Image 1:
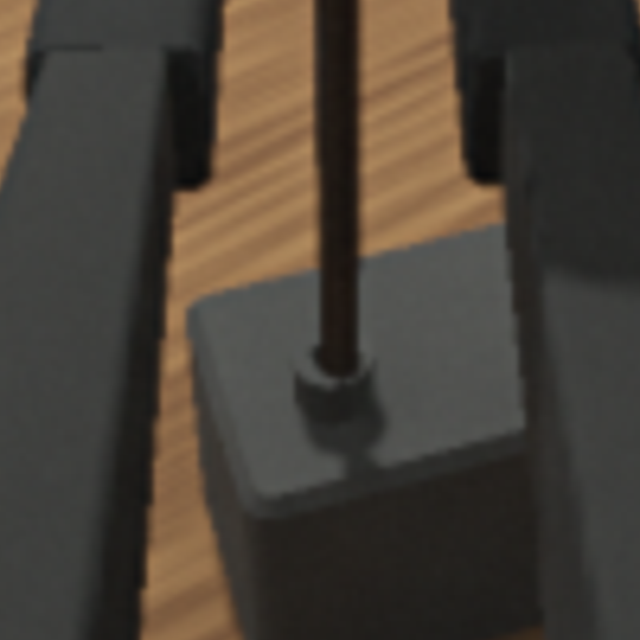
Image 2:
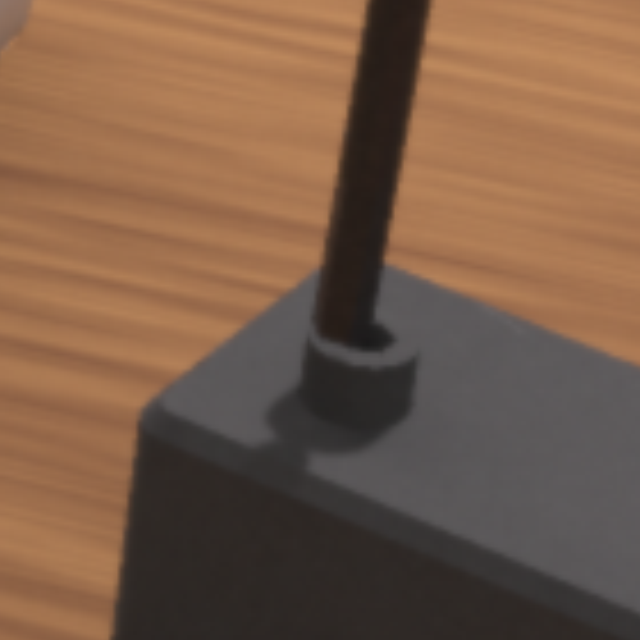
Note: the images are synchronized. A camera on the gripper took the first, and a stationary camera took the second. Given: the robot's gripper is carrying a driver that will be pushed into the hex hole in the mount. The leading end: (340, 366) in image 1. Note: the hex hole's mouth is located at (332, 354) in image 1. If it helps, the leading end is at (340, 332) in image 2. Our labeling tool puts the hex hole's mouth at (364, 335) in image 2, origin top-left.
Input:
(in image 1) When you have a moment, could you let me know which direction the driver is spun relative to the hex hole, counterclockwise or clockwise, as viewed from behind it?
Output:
Clockwise
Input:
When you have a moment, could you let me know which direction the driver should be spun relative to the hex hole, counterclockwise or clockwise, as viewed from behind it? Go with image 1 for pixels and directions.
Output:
Counterclockwise
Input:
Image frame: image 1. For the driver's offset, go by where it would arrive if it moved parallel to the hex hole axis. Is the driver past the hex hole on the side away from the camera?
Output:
No
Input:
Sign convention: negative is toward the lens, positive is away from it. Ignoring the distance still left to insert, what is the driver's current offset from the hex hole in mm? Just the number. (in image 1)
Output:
-2.7
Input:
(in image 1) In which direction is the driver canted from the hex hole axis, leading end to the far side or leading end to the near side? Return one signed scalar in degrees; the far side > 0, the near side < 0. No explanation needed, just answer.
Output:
-0.4
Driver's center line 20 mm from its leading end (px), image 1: (338, 157)
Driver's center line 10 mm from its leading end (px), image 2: (368, 174)
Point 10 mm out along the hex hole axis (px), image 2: (387, 176)
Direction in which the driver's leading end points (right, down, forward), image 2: [-0.10, 0.86, 0.50]
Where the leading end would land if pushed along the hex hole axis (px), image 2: (336, 356)
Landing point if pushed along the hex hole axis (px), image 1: (341, 381)
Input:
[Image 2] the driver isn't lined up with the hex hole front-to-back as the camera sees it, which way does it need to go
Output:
back, away from the camera
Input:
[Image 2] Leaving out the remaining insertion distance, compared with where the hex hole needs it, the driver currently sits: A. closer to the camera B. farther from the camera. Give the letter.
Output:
A
